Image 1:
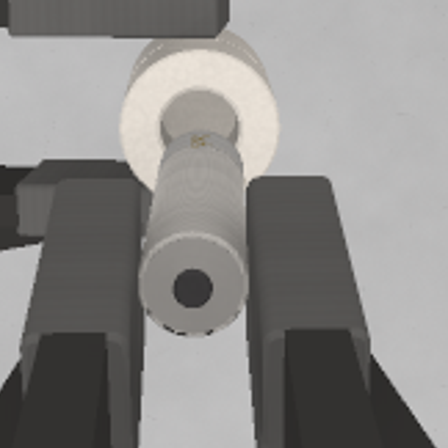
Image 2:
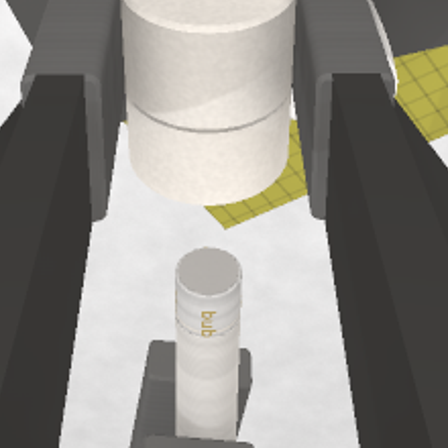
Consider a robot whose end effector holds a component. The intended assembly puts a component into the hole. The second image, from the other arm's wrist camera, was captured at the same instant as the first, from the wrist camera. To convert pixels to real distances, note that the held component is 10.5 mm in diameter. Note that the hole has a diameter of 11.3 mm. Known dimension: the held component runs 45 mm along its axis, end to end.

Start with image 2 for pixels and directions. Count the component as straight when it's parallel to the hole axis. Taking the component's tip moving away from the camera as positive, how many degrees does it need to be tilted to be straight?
-2°

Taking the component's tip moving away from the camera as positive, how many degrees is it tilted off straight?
2°
